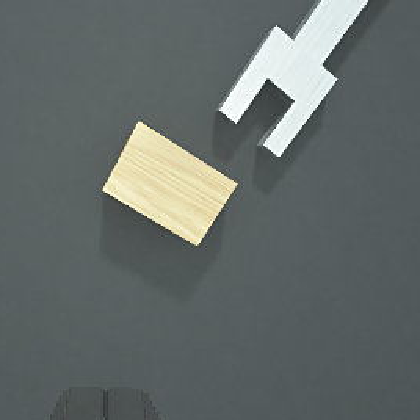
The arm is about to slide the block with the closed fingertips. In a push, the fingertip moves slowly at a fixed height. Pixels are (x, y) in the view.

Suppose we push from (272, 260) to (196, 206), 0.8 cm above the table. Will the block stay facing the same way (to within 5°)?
Yes
